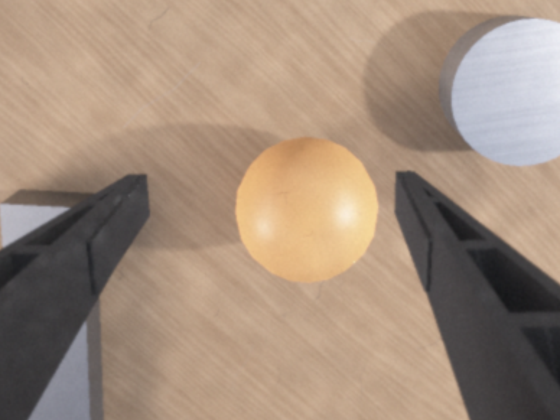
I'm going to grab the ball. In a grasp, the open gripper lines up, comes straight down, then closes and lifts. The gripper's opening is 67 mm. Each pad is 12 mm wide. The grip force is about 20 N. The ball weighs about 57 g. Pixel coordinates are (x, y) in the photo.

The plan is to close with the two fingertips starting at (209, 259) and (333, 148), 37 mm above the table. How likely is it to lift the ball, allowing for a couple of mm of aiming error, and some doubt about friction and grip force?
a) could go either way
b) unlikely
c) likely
a
